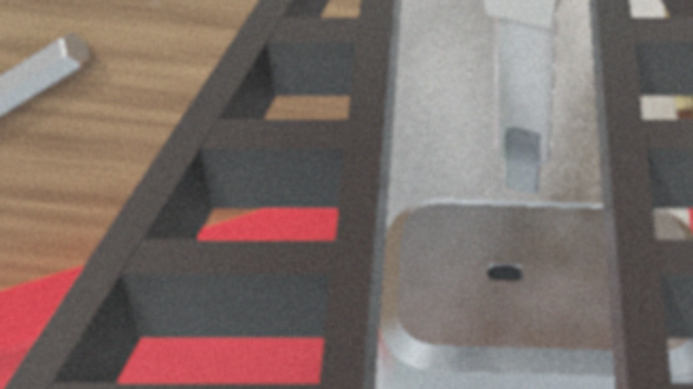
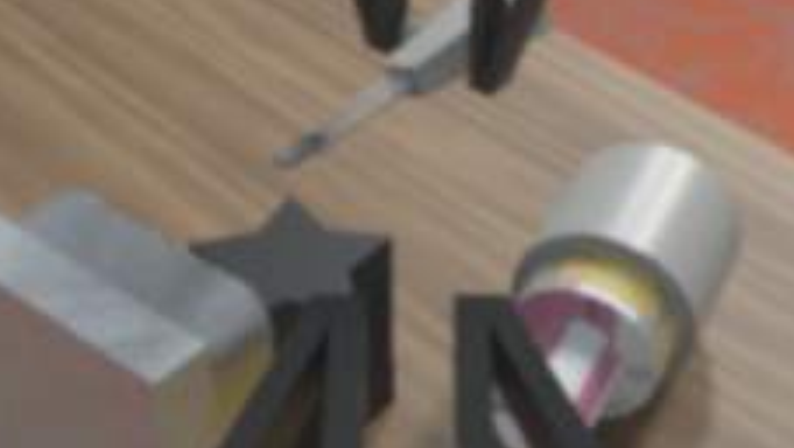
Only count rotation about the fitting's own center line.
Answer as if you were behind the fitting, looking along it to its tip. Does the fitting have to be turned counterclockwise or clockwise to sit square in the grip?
Counterclockwise
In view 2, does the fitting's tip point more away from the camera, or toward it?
Toward
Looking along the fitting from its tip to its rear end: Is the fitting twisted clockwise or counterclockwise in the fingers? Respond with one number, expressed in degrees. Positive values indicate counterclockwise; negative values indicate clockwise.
17
